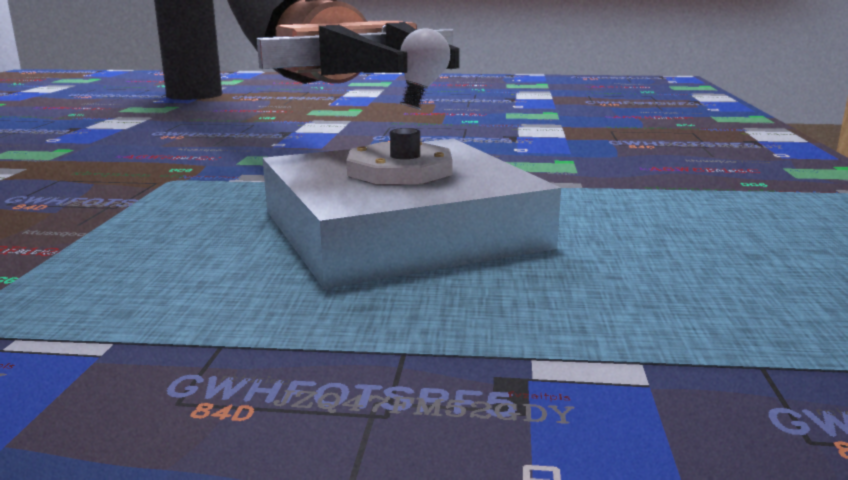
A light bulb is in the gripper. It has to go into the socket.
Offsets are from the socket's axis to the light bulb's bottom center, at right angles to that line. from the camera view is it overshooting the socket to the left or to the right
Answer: to the right

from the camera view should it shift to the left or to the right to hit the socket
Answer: to the left

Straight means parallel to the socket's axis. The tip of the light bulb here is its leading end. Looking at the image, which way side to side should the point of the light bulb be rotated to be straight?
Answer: Right

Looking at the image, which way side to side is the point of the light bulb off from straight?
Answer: Left

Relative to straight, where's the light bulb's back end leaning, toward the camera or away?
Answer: It's leaning away from the camera.

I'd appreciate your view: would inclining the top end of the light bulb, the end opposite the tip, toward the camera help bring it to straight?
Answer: Yes
